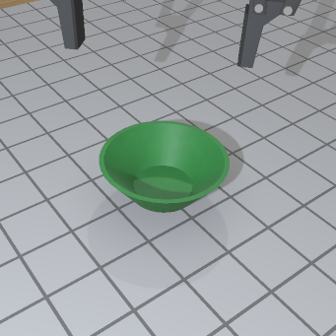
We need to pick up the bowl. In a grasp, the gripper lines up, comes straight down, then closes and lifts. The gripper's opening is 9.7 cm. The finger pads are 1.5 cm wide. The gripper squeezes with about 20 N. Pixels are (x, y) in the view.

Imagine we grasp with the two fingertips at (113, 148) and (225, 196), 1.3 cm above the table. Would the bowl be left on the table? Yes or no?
No
